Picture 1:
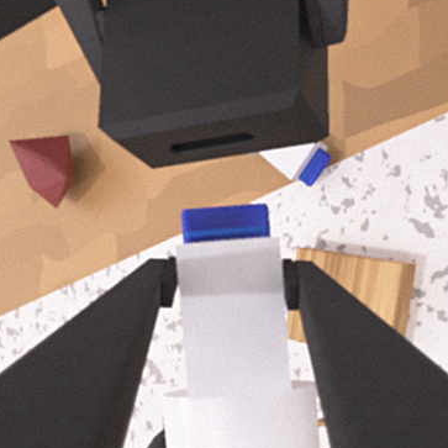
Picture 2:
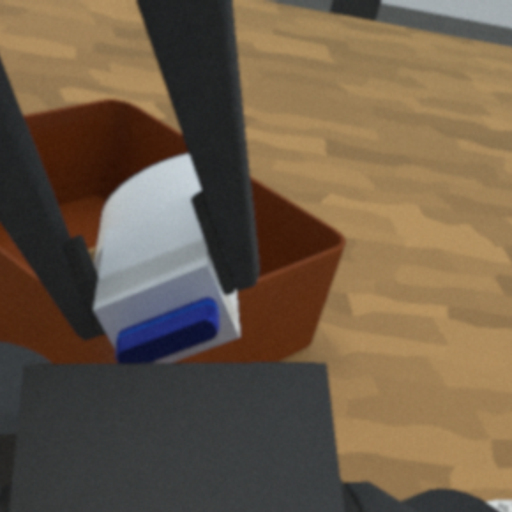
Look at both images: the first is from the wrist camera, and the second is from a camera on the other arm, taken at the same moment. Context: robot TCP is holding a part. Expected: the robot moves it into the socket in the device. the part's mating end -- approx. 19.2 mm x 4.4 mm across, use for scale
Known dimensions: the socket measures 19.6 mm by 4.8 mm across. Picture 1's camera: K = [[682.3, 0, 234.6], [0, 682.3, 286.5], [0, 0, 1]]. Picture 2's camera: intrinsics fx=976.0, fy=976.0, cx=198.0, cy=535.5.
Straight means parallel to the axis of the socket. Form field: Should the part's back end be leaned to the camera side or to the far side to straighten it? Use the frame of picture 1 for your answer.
The back end should be leaned 16° to the camera side.
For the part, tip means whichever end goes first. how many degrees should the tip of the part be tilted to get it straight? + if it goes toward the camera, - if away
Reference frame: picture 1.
-16°
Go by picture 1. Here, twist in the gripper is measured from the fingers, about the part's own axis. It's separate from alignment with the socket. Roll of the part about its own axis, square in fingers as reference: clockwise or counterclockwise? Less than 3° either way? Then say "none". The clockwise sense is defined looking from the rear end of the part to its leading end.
none
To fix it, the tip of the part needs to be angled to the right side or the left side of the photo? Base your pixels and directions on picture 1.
It needs to be angled to the right side.
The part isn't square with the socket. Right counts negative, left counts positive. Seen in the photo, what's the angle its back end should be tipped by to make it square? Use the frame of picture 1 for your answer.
6°
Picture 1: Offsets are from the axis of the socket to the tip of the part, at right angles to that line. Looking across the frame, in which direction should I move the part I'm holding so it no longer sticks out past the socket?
To the left.
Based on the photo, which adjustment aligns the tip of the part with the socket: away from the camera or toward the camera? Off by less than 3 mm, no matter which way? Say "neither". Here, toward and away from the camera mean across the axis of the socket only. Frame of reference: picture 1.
neither
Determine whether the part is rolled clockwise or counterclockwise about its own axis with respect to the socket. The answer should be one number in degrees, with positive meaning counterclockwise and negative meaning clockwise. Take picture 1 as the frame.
-23
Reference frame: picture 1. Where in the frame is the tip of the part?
(224, 206)
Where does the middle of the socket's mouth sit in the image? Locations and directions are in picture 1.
(211, 144)
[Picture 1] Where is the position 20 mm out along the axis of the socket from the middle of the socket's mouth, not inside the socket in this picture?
(209, 231)
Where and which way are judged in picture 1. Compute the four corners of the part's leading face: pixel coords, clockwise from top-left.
(181, 209), (266, 202), (265, 203), (183, 210)
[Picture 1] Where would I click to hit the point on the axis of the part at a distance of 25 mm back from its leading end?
(233, 321)
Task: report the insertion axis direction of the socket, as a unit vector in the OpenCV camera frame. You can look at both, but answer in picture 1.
[0.01, -0.98, 0.22]
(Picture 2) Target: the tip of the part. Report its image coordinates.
(166, 345)
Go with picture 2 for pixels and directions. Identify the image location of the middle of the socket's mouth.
(183, 403)
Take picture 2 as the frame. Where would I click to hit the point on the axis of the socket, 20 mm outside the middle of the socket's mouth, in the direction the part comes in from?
(181, 313)
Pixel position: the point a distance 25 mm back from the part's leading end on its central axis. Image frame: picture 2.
(169, 277)
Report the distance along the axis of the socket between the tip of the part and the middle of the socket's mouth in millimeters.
14.2 mm
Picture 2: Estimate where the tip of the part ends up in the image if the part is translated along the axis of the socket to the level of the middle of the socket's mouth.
(166, 410)
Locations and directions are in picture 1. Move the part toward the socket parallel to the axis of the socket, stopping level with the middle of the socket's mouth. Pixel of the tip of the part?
(225, 145)
